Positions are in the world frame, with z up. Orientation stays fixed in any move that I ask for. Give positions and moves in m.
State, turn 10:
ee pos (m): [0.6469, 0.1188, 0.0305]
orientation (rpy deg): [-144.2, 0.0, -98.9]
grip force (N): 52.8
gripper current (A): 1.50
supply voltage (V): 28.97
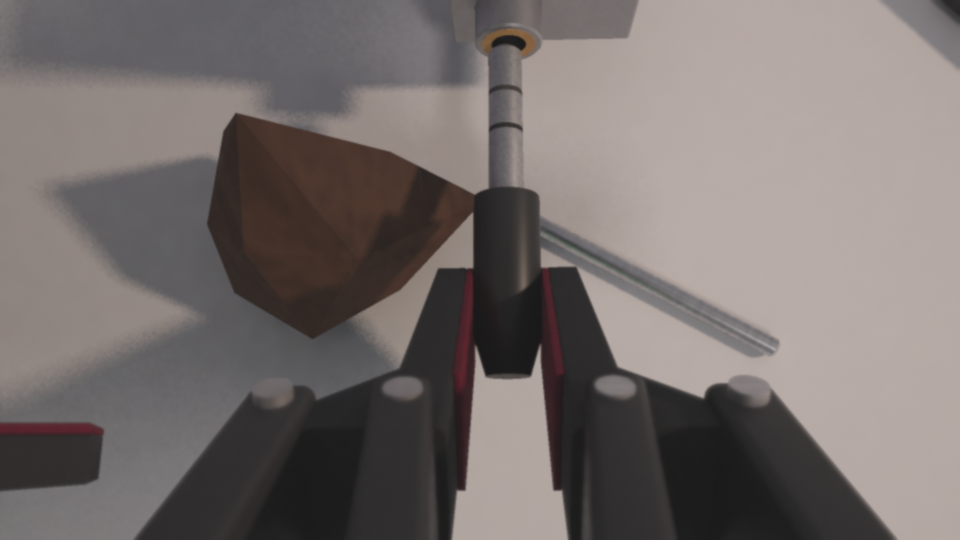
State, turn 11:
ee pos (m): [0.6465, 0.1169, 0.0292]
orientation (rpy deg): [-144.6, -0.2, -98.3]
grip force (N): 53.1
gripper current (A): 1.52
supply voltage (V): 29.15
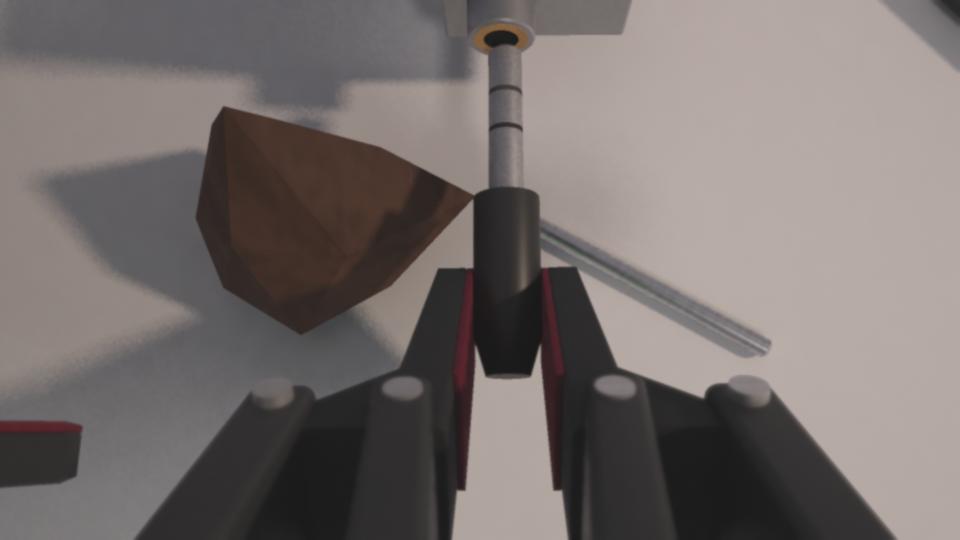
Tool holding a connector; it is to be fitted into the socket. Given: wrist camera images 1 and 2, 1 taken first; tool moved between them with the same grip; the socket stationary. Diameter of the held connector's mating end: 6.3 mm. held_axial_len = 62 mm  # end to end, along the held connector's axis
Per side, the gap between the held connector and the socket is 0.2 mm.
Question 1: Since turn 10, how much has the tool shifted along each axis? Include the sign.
[-0.0004, -0.0019, -0.0013]
